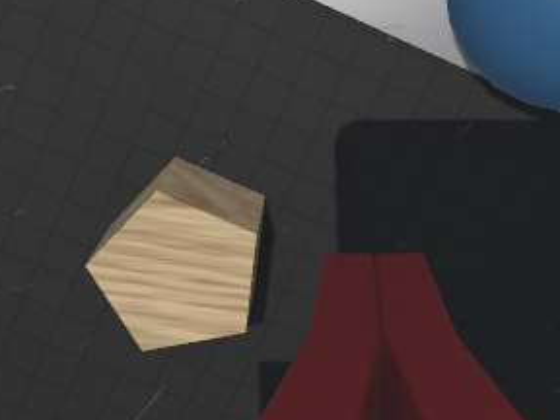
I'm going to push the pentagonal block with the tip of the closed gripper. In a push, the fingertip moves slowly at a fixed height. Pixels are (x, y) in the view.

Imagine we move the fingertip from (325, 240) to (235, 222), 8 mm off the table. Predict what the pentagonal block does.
It slides, and turns counterclockwise by about 15° (seen from above).
